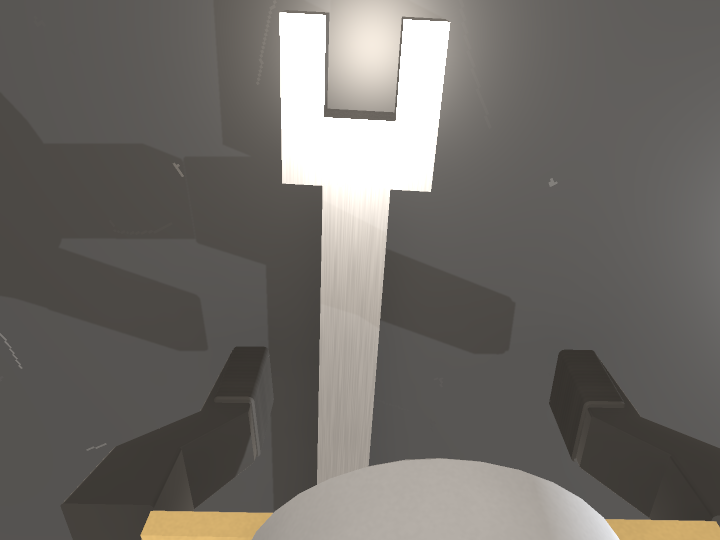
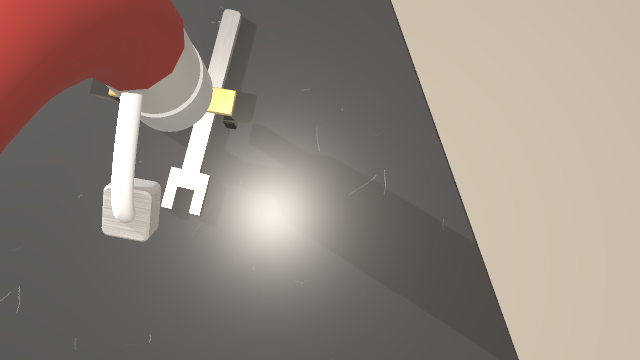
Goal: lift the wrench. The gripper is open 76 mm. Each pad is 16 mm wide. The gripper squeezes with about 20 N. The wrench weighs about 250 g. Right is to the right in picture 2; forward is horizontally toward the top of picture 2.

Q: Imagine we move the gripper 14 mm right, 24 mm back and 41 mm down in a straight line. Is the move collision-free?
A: No.
